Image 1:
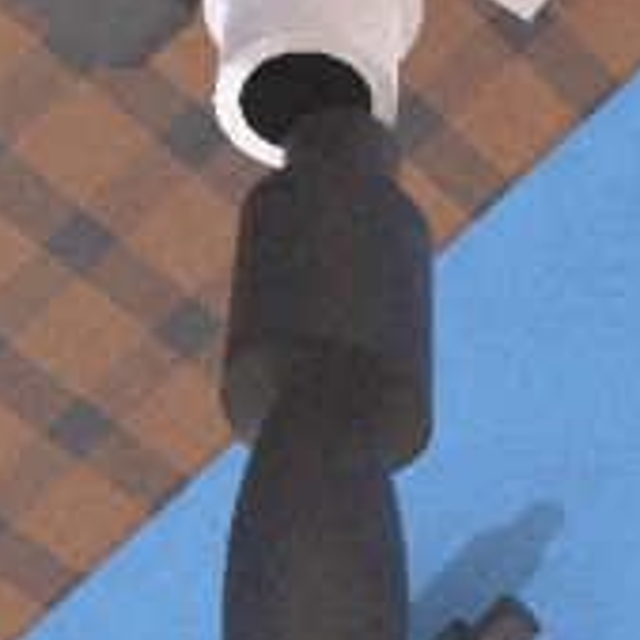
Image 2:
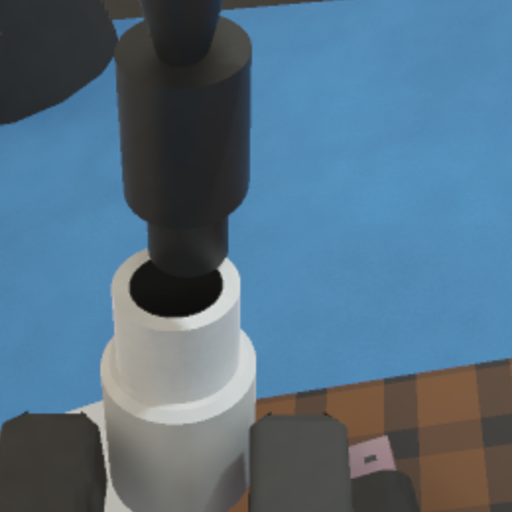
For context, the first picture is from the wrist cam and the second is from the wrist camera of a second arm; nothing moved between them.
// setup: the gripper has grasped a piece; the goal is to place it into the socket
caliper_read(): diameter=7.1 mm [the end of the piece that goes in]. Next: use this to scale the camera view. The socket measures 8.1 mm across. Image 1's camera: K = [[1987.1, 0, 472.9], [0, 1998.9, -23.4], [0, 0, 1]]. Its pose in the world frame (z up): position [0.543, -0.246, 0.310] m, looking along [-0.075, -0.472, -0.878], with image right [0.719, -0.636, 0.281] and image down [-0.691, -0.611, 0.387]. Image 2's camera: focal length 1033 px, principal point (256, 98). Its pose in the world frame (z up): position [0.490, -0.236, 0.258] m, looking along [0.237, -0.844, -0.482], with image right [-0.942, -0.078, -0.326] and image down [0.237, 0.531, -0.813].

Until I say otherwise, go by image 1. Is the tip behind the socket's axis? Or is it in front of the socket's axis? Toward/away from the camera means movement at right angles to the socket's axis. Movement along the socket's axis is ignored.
Behind

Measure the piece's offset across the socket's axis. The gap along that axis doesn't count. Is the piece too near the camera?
No

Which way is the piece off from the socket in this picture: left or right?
right

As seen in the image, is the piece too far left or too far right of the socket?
Too far right
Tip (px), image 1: (341, 148)
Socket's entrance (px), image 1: (306, 103)
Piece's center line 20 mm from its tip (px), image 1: (328, 401)
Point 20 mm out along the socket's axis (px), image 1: (287, 352)
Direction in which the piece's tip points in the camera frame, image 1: [-0.02, -0.60, 0.80]
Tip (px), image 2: (188, 251)
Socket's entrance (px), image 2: (176, 284)
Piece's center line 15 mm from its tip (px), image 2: (185, 108)
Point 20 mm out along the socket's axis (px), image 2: (169, 85)
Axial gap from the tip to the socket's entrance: 0.4 mm
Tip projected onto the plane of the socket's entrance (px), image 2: (188, 255)
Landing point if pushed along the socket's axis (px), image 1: (341, 144)
